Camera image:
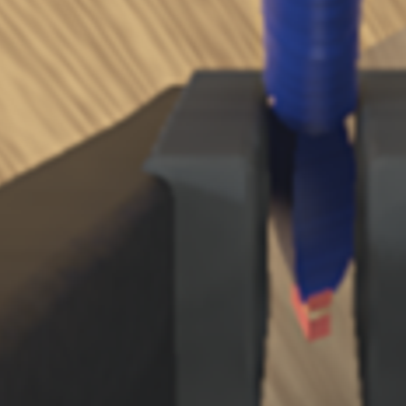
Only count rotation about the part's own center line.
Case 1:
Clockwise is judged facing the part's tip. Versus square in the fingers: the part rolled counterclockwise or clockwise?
clockwise
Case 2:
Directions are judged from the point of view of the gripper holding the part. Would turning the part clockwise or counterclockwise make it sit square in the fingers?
clockwise
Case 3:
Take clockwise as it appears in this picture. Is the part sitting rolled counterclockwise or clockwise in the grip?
counterclockwise
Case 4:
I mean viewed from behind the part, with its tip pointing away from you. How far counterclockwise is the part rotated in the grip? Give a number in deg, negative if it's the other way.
21
